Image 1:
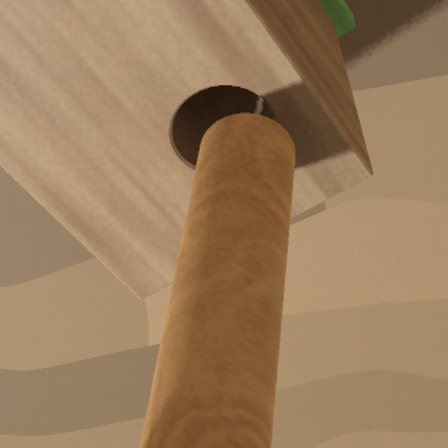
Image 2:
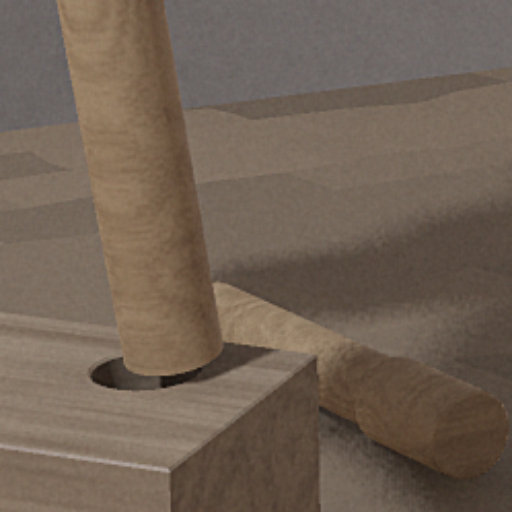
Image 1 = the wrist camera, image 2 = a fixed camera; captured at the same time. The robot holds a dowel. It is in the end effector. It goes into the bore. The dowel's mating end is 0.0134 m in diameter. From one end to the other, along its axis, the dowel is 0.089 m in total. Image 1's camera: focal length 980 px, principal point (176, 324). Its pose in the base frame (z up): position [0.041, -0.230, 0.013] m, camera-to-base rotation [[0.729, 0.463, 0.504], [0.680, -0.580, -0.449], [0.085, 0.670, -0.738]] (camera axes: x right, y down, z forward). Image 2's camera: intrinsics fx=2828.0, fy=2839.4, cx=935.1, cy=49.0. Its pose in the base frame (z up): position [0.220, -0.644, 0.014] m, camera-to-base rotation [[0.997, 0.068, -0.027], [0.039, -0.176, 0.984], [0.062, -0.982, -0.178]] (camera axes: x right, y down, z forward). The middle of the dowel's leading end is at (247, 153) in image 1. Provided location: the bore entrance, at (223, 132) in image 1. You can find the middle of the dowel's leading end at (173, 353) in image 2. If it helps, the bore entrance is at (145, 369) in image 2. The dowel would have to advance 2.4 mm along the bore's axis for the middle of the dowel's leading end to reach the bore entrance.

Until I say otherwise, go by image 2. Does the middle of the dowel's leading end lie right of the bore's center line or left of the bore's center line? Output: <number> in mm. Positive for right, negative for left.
4
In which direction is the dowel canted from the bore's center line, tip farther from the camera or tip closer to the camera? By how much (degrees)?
farther, 4°
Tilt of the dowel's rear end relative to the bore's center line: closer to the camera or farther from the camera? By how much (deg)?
closer, 4°
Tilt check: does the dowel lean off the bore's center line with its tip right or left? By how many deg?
right, 7°
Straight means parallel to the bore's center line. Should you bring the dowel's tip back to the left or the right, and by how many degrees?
The left, 7°
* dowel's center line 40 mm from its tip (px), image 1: (217, 363)
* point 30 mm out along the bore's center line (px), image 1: (236, 275)
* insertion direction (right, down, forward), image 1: [-0.02, -0.71, 0.71]
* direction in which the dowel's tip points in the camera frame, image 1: [0.13, -0.71, 0.69]
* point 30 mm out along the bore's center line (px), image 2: (138, 161)
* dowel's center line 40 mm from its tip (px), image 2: (125, 84)
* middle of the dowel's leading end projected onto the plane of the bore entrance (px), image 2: (174, 369)
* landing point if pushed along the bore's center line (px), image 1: (246, 144)
